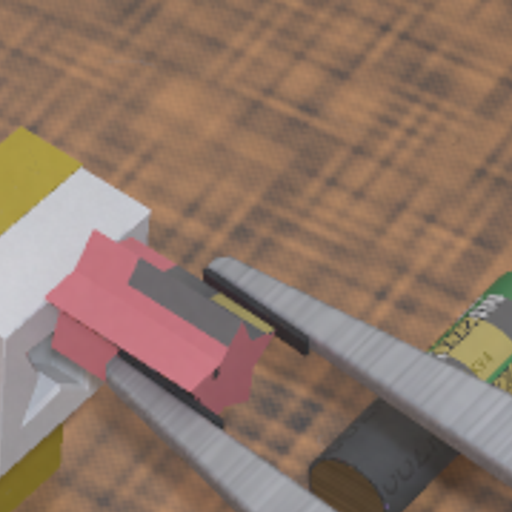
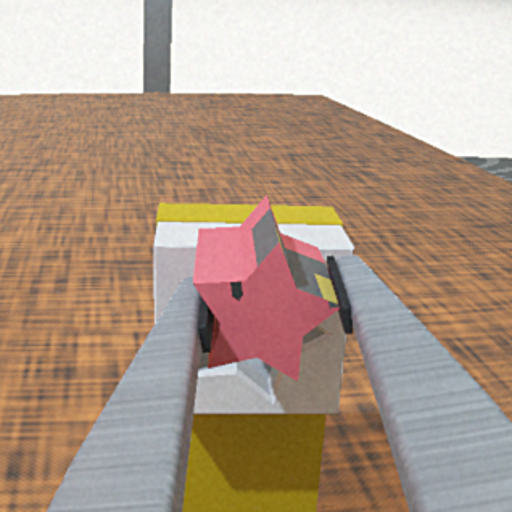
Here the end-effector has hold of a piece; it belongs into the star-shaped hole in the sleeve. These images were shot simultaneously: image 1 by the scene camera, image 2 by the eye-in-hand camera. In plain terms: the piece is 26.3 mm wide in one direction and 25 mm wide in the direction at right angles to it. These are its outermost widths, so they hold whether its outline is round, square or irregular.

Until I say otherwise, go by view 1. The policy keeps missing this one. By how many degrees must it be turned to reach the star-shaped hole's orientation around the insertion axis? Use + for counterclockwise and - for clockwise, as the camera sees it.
-10.3°

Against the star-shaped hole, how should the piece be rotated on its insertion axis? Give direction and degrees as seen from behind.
Clockwise 10.3°

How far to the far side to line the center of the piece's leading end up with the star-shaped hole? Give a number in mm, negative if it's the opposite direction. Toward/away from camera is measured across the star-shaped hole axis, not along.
16

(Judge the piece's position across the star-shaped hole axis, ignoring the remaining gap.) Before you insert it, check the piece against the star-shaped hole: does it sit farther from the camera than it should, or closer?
Closer

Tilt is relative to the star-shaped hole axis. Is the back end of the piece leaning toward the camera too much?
Yes

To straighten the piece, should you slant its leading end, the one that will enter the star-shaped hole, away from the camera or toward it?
toward
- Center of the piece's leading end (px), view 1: (85, 283)
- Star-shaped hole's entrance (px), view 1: (73, 347)
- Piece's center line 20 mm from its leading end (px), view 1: (165, 335)
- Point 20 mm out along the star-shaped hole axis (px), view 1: (153, 398)
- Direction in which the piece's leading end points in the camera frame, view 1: [-0.72, -0.53, 0.45]
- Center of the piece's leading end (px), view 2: (255, 256)
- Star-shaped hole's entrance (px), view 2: (251, 334)
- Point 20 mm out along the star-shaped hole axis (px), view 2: (257, 375)
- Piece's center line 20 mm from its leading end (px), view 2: (259, 287)
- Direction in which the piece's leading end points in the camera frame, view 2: [-0.02, -0.28, 0.96]
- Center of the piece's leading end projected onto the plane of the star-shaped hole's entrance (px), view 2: (254, 254)
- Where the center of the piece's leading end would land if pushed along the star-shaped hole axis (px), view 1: (78, 279)
